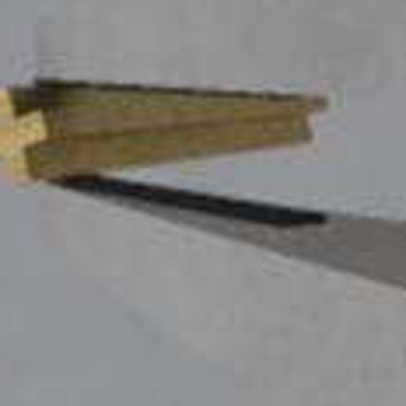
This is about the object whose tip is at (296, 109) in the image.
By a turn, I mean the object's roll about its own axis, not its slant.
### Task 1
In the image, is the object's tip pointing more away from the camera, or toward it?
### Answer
away
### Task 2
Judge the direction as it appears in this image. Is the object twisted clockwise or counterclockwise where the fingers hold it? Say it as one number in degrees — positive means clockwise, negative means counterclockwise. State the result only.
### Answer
-17
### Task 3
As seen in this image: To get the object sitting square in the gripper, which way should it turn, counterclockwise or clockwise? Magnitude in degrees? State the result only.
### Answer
17 deg clockwise
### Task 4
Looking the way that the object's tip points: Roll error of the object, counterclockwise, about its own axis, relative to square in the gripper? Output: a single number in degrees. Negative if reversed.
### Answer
17
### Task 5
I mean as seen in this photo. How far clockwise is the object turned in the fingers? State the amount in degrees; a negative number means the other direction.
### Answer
-17
